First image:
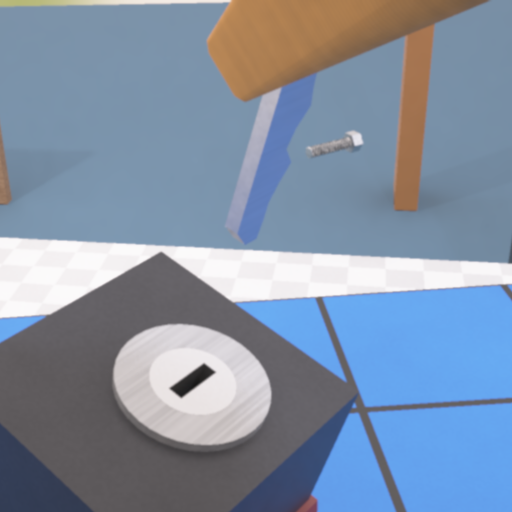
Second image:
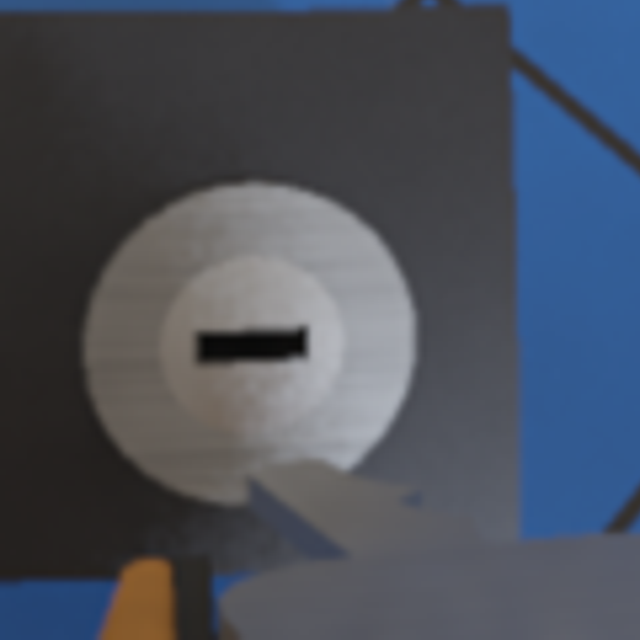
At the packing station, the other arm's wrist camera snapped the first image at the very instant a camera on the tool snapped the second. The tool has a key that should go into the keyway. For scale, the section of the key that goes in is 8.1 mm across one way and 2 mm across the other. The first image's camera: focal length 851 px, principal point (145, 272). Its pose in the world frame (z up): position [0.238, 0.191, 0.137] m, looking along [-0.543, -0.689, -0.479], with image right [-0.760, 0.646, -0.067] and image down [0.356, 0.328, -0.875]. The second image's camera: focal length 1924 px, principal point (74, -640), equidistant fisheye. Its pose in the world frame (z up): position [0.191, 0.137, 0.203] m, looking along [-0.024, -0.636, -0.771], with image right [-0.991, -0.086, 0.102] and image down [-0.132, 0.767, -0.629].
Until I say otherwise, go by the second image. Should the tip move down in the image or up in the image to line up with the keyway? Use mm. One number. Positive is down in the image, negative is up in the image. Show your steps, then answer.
Tip at (302, 475), keyway at (252, 345)
Gap along the axis ≈ 33.3 mm
Pushed straight in, it lands at (205, 396)
Its miss has a component of 48.3 px down in the image
Scale that way ≈ 12.57 px/mm
Offset = 48.3 / 12.57 = 3.8 mm
Answer: -3.8
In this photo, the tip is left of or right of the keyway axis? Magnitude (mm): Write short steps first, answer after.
Tip at (302, 475), keyway at (252, 345)
Gap along the axis ≈ 33.3 mm
Pushed straight in, it lands at (205, 396)
Its miss has a component of 47.8 px left
Scale that way ≈ 13.08 px/mm
Offset = 47.8 / 13.08 = 3.7 mm
Answer: Left, 3.7 mm
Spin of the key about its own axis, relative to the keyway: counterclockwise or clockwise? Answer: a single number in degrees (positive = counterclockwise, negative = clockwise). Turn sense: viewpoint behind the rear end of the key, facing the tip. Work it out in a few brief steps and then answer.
Across its tip, its midline runs from (302, 491) to (303, 459)
Matched to the keyway, that would run from (302, 491) to (302, 459)
So it's rolled about 1° clockwise
Answer: -1
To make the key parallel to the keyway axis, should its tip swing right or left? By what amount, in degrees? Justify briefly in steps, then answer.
Tip at (302, 475)
30 mm back along its center line: (470, 592)
If it were straight, that would be at (452, 592)
The difference has a component of 18.6 px right
At about 21.73 px/mm, that's 18.6 / 21.73 = 0.9 mm
Its rear end leans asin(0.9 / 30) = 2° that way, so its tip points left
Answer: Right, 2 degrees
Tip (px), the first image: (244, 237)
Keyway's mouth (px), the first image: (192, 380)
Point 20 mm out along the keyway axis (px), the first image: (218, 287)
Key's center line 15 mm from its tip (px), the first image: (275, 138)
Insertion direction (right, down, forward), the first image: [-0.15, 0.75, 0.64]
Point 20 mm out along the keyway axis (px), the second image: (312, 381)
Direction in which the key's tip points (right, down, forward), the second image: [-0.14, 0.37, 0.92]
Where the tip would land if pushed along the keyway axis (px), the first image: (196, 406)
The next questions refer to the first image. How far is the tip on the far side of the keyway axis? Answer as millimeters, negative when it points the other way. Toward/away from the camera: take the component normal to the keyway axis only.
-5.1
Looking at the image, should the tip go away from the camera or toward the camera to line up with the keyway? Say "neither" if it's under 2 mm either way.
Away
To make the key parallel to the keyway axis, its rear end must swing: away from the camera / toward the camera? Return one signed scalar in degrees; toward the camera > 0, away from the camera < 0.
+1
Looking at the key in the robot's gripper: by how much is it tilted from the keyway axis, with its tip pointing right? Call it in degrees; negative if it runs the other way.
-1
